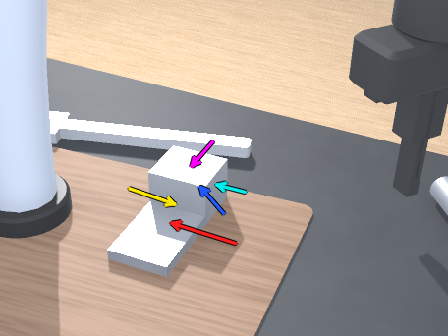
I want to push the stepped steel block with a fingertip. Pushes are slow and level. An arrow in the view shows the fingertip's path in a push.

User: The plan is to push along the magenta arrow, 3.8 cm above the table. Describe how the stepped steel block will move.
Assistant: It slides along with almost no turn.
